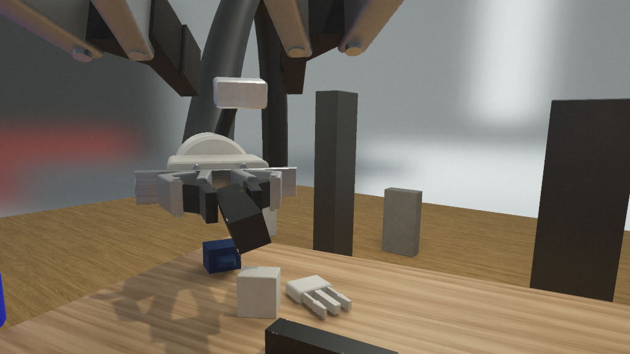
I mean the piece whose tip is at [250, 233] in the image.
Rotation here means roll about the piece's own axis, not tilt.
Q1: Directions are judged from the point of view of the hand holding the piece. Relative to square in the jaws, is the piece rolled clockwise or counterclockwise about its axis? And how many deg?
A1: 16.6° clockwise
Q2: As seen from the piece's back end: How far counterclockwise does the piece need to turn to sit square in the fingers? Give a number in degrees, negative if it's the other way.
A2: +16.6
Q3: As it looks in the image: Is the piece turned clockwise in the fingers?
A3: No
